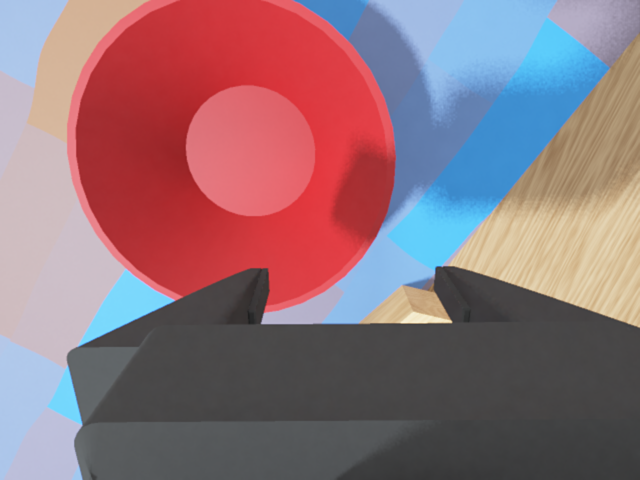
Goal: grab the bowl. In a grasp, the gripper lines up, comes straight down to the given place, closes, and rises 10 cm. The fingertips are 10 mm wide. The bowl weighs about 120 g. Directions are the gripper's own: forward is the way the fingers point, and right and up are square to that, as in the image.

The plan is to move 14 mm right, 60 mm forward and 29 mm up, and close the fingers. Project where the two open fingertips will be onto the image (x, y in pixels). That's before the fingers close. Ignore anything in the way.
(310, 171) and (436, 170)

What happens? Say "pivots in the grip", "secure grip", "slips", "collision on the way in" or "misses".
pivots in the grip

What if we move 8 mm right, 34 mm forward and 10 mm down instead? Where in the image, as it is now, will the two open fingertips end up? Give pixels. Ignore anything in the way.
(296, 269) and (431, 267)

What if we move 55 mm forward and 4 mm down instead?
(282, 240) and (405, 239)
